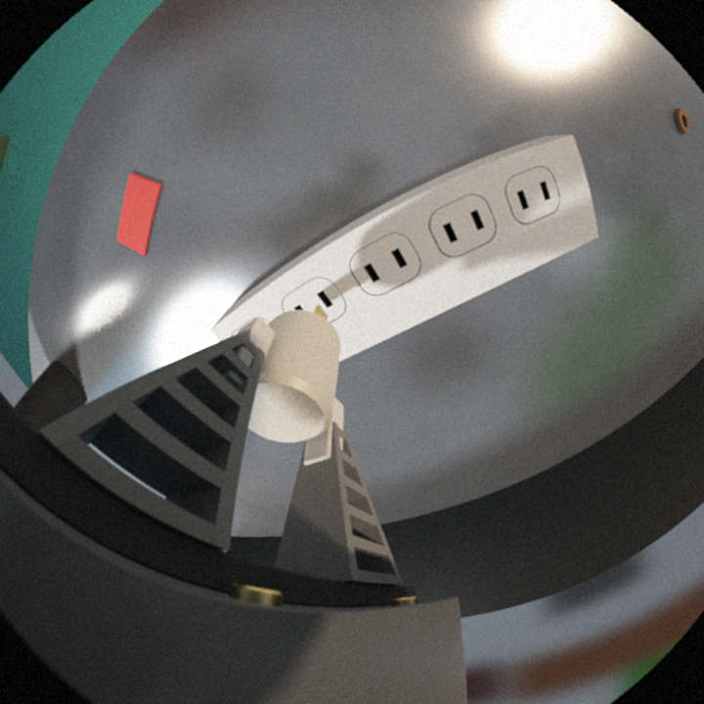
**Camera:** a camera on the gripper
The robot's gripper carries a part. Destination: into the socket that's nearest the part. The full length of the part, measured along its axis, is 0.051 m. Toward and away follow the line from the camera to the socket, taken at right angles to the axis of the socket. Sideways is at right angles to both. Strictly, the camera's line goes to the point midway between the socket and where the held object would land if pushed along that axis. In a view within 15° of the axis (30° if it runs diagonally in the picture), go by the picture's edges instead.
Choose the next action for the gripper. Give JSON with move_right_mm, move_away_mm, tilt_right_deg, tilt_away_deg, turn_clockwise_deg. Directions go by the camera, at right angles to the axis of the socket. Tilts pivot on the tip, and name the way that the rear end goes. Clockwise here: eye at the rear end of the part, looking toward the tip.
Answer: {"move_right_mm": -0.1, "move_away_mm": 0.2, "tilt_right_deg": 0, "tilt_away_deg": 0, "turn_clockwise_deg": 0}
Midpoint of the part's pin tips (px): [309, 317]
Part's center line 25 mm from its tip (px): [297, 355]
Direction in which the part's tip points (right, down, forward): [0.04, -0.60, 0.80]
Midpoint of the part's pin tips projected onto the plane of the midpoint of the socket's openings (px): [313, 305]
